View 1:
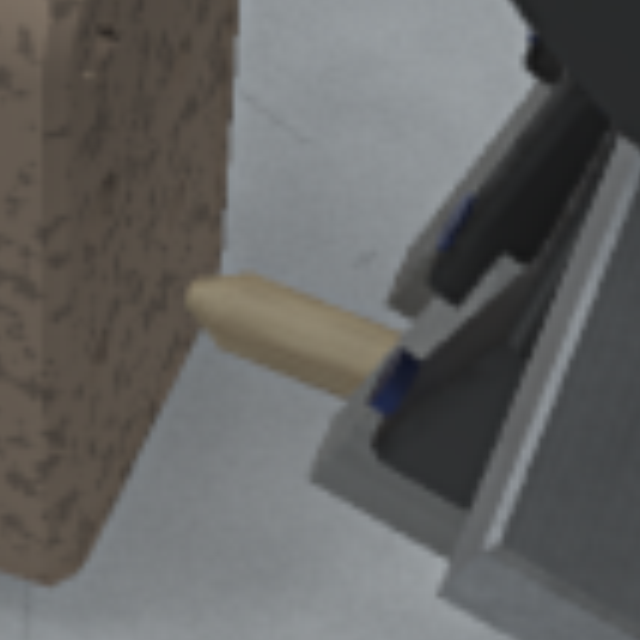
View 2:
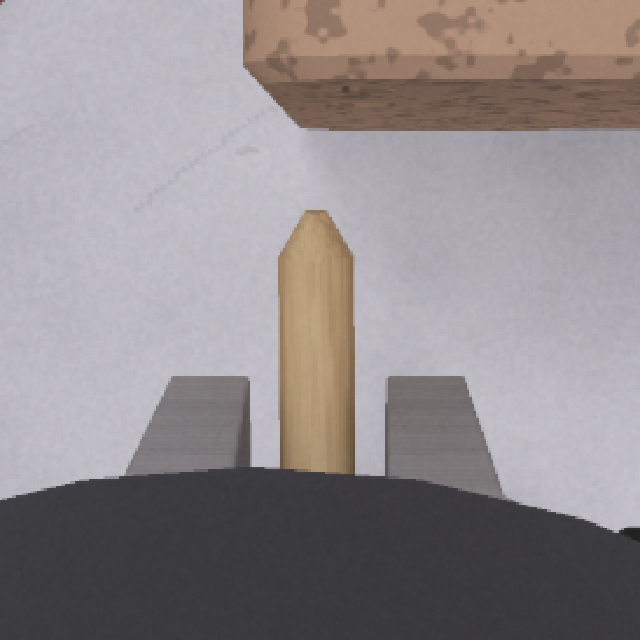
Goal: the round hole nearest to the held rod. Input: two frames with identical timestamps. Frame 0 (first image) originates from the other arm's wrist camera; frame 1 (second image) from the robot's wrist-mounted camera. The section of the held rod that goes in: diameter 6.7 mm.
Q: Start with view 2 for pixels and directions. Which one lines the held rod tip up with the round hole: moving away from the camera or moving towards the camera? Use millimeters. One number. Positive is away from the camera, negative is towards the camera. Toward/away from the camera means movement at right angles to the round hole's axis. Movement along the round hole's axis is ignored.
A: -1
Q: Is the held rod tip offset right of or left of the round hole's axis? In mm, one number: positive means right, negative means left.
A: -4
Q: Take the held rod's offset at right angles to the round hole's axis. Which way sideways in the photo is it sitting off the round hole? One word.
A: left
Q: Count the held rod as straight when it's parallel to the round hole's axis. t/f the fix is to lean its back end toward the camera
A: true
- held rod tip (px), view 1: (189, 291)
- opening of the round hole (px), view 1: (101, 212)
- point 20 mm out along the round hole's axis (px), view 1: (332, 281)
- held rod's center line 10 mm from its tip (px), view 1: (304, 338)
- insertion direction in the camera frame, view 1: [-0.93, -0.30, 0.22]
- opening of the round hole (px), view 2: (363, 105)
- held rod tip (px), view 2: (315, 211)
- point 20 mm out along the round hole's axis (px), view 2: (364, 334)
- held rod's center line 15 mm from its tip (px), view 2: (317, 378)
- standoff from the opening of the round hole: 9 mm
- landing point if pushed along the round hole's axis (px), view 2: (315, 106)
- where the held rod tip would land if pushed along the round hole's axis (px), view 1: (81, 259)
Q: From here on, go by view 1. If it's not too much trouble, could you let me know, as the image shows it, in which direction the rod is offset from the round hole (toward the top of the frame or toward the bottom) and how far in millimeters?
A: Toward the bottom of the frame, 4 mm
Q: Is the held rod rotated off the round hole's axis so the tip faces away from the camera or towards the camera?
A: towards
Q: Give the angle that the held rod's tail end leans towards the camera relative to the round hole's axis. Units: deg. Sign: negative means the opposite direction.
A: -6.3
